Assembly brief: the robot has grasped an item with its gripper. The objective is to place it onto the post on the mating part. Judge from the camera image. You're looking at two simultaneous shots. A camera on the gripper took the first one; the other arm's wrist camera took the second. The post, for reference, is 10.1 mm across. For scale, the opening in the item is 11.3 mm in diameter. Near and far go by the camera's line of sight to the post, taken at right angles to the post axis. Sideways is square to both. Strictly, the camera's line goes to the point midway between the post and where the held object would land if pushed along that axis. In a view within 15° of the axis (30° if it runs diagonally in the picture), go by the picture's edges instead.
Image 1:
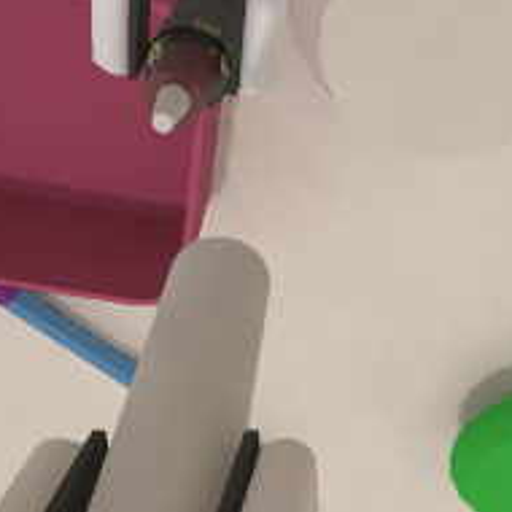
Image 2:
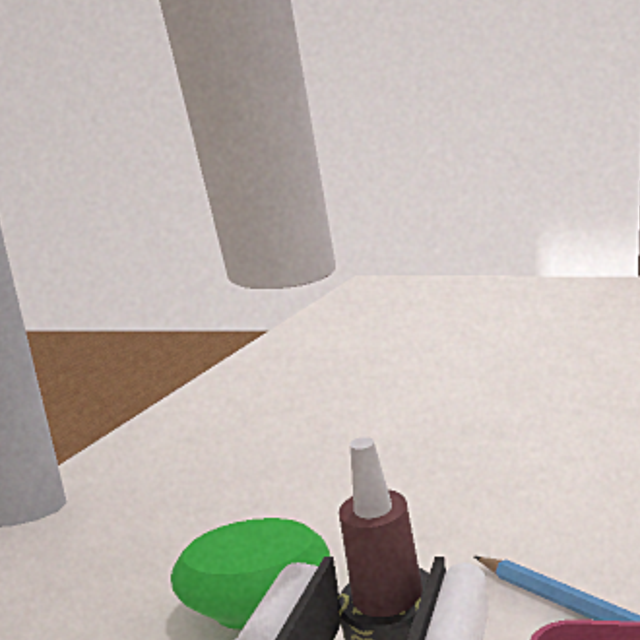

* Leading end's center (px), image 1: (220, 279)
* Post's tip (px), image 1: (162, 123)
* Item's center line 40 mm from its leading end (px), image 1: (175, 461)
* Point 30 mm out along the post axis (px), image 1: (120, 209)
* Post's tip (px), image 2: (361, 442)
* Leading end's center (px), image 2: (283, 273)
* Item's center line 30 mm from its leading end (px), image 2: (230, 16)
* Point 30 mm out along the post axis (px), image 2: (320, 205)
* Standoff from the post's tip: 18 mm
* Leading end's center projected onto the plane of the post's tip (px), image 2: (307, 391)
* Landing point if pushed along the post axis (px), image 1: (234, 224)

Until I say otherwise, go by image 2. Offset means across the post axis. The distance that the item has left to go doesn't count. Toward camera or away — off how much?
18 mm away from the camera.

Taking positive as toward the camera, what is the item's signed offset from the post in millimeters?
-18 mm

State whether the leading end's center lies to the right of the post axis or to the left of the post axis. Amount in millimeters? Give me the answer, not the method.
Left, 6 mm

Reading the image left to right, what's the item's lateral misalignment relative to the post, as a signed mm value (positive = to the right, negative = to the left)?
-6 mm

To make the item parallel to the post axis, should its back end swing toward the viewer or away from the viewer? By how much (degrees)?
0°

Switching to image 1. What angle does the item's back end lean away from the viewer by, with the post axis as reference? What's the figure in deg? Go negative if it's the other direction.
0

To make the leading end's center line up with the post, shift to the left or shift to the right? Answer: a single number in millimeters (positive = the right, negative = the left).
-15

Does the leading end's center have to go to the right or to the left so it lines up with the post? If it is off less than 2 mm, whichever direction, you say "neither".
Left
